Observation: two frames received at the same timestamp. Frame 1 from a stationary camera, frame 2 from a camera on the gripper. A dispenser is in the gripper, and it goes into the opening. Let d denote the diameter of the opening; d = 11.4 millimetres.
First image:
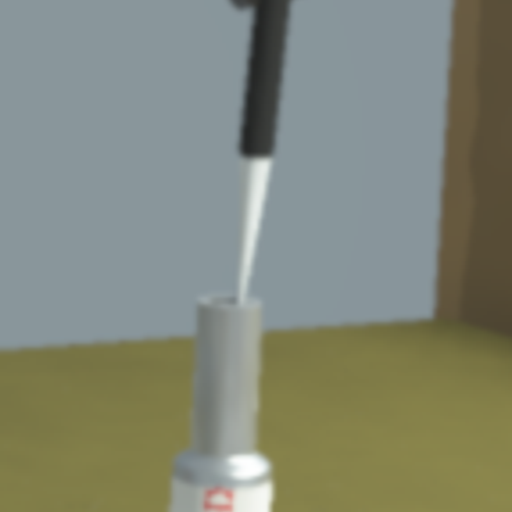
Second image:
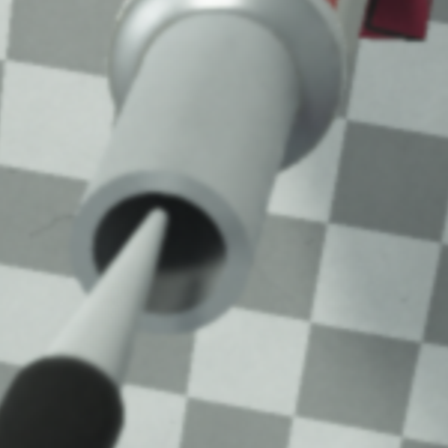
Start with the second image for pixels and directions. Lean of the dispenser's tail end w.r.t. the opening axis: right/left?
left

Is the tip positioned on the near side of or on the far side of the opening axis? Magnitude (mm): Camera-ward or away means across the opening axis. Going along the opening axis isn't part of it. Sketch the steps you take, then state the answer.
The second image: tip at [158, 218], opening at [159, 253]
The first image: tip at [239, 303], opening at [229, 301]
Let g be the gap along the axis, d the offset away from the second image's camera, and s the offset to the right in the second image
s ≈ -1.1 mm
In the second image it looks -2.7 mm out along the axis: 0.47 g + 0.89 d = -2.7
In the first image it looks -0.3 mm out along the axis: 0.98 g + 0.17 d - 0.08 s = -0.3
Solving: g = 0.1 mm, d = -3.1 mm
Final answer: 3.1 mm to the near side

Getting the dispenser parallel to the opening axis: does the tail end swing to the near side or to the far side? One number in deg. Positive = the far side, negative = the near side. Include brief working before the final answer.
Tip at [158, 218]
30 mm back along its center line: [83, 372]
If it were straight, that would be at [92, 396]
The difference has a component of 19.2 px to the near side
At about 11.93 px/mm, that's 19.2 / 11.93 = 1.6 mm
Its tail end leans asin(1.6 / 30) = 3° that way, so its tip points to the far side
Final answer: 3
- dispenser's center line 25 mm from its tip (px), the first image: [250, 199]
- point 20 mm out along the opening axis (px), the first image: [233, 218]
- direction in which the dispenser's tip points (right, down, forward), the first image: [-0.09, 0.98, 0.17]
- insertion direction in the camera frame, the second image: [0.20, -0.47, 0.86]
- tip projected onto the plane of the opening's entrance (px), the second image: [158, 217]
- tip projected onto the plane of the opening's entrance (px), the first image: [239, 304]
